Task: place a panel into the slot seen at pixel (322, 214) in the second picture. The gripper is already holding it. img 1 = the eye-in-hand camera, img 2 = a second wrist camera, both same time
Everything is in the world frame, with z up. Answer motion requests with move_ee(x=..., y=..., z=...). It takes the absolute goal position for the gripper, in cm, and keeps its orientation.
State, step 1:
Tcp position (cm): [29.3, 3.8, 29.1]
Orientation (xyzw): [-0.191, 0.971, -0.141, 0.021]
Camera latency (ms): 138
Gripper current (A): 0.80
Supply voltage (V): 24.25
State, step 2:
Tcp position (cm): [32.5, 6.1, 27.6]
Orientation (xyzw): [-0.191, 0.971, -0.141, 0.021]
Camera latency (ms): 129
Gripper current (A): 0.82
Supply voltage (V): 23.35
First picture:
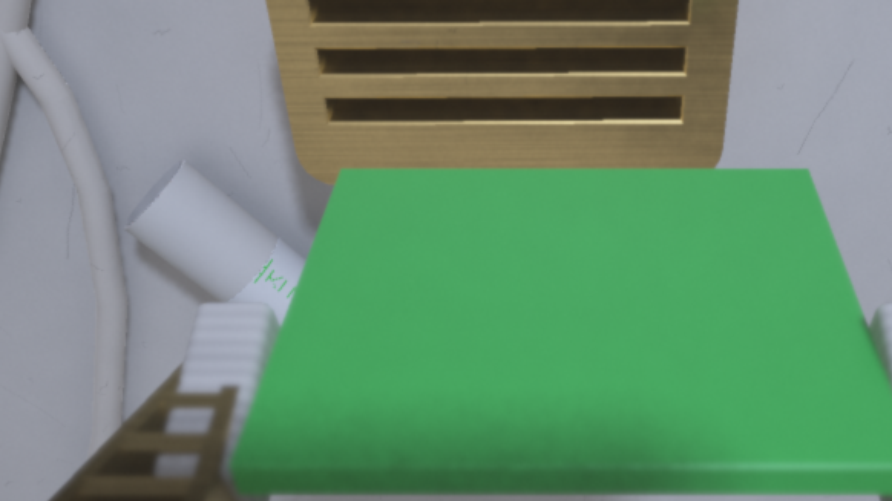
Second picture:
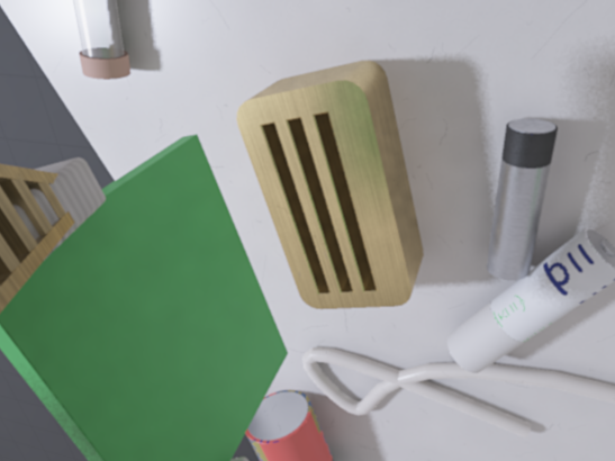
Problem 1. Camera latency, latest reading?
129 ms

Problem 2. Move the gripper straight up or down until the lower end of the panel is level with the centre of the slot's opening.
move_ee(x=32.5, y=6.1, z=23.1)

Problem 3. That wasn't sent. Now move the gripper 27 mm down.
move_ee(x=32.5, y=6.1, z=24.9)
